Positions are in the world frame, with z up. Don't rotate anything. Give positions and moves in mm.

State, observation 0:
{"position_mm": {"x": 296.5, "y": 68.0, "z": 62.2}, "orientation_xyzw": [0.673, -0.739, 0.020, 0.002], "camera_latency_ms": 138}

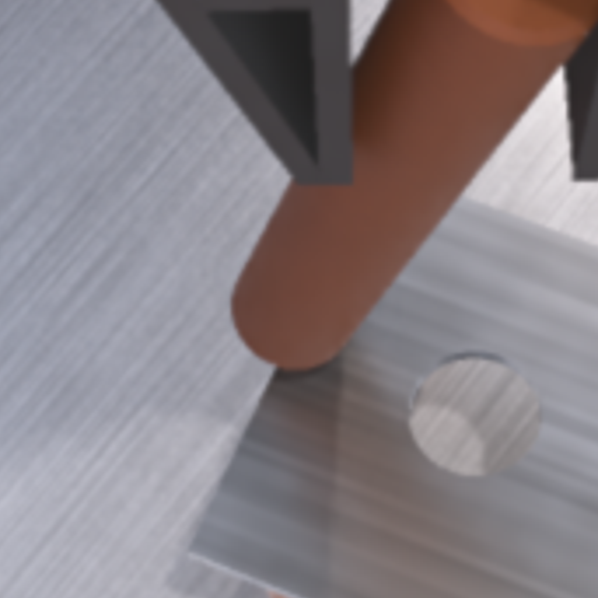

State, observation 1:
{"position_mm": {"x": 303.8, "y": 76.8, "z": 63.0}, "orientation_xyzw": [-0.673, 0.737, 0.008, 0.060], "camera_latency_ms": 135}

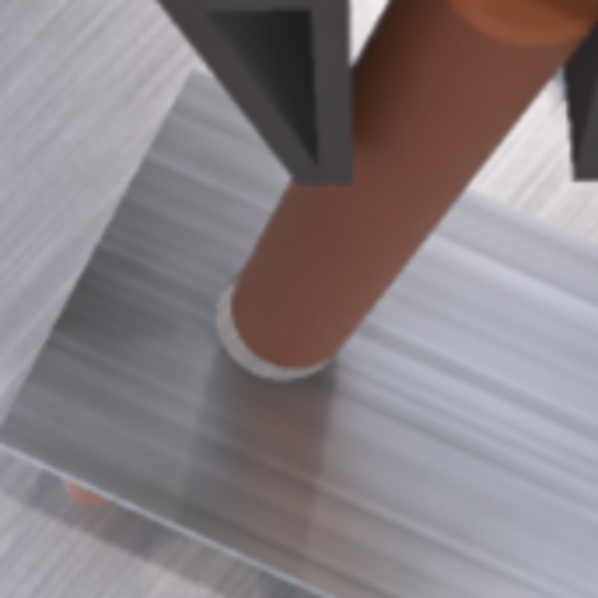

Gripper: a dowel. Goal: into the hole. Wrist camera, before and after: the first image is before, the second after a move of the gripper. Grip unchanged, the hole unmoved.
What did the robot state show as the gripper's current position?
{"x": 303.8, "y": 76.8, "z": 63.0}

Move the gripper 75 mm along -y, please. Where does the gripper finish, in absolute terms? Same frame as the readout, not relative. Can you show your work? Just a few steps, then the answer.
Now at {"x": 303.8, "y": 76.8, "z": 63.0}
Move by {"x": 0.0, "y": -75.0, "z": 0.0}
x: 303.8 + 0.0 = 303.8
y: 76.8 - 75.0 = 1.8
z: 63.0 + 0.0 = 63.0
=> {"x": 303.8, "y": 1.8, "z": 63.0}

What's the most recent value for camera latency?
135 ms
